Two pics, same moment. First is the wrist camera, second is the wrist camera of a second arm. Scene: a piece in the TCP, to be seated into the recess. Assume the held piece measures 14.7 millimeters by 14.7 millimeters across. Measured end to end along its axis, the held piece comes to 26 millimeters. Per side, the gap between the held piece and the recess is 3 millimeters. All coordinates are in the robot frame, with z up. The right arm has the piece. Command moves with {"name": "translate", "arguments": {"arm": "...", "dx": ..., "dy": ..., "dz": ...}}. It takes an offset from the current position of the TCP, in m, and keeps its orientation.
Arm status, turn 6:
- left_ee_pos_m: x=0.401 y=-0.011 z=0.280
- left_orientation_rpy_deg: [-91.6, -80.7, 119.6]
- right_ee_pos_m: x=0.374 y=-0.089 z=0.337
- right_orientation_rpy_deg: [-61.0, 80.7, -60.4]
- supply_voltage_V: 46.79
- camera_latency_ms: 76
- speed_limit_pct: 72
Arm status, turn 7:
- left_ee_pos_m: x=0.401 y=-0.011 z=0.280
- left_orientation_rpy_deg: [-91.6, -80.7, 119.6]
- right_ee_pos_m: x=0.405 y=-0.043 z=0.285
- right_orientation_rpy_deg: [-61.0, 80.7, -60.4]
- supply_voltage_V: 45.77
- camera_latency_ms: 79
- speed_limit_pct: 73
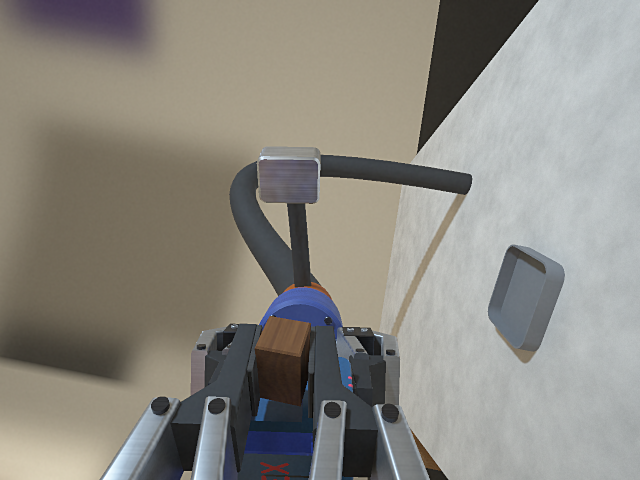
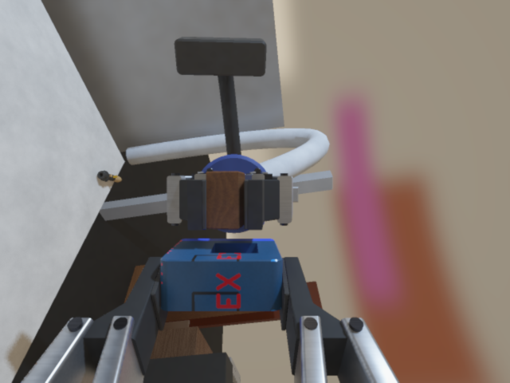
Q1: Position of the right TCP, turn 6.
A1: x=0.374 y=-0.089 z=0.337
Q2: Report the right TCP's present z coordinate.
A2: 0.285 m
